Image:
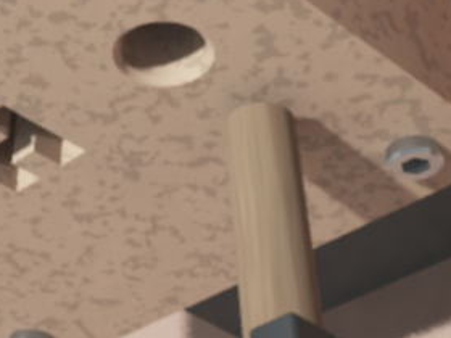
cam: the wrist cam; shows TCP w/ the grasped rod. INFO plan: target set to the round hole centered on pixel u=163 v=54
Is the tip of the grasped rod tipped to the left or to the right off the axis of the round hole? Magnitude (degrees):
Left, 2 degrees
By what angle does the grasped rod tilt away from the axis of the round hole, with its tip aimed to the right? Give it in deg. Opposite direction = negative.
-2
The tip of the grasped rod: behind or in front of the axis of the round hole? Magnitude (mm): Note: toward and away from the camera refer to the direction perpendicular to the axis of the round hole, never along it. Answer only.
Behind, 6.6 mm
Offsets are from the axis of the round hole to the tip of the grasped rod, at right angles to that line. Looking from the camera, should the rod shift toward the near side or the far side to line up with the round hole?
Near side
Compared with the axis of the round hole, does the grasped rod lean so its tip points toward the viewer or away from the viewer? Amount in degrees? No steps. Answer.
Away, 1 degree
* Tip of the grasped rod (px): [259, 124]
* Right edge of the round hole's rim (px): [207, 53]
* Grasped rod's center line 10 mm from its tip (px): [273, 247]
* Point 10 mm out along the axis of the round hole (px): [163, 177]
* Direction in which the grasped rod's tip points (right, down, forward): [0.00, -0.69, 0.72]
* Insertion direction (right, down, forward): [0.04, -0.70, 0.71]
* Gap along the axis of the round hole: 1.2 mm
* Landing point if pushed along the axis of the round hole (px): [258, 109]
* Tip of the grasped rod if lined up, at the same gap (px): [163, 68]
